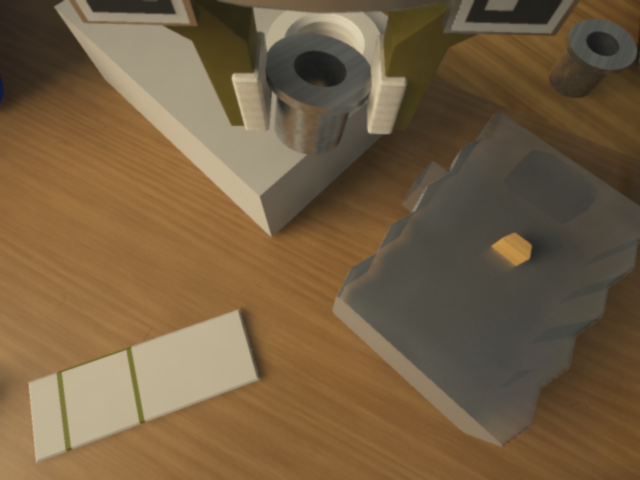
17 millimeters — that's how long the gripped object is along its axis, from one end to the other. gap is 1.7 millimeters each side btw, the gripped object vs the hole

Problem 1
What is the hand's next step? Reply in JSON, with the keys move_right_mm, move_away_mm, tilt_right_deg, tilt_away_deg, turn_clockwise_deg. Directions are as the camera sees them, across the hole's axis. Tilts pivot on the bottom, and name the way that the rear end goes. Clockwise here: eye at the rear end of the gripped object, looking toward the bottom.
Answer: {"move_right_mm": 3.9, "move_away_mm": 33.3, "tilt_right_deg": -9, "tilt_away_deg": -9, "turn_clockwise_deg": 0}
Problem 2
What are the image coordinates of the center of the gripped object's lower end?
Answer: (308, 128)
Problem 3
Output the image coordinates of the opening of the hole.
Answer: (324, 42)
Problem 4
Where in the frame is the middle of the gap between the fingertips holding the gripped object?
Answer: (319, 110)
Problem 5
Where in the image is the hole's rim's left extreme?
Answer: (288, 42)
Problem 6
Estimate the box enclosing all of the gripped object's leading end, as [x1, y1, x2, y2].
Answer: [274, 103, 342, 154]
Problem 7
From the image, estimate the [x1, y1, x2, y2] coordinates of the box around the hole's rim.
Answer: [289, 16, 359, 70]
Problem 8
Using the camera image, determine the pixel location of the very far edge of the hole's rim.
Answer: (324, 16)
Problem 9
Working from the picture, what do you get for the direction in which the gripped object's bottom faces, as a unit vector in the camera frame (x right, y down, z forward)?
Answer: [-0.17, 0.47, 0.86]
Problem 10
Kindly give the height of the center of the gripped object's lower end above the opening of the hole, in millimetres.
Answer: 5.1 mm
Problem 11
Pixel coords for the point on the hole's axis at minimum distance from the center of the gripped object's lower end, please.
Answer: (324, 27)
